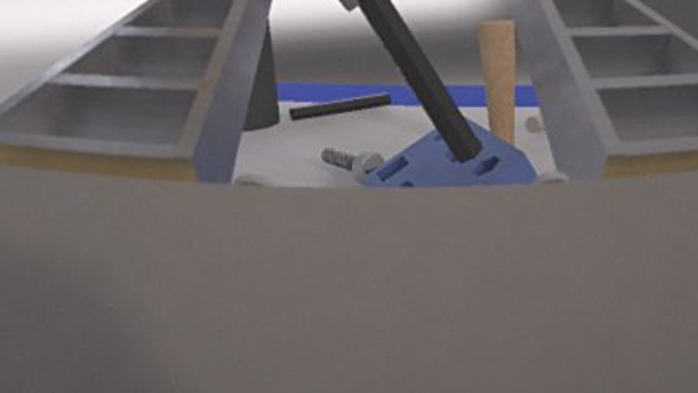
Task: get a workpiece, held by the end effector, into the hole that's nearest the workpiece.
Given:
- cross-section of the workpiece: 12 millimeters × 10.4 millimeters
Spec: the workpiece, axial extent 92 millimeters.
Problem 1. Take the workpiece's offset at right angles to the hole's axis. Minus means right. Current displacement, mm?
2.9 mm
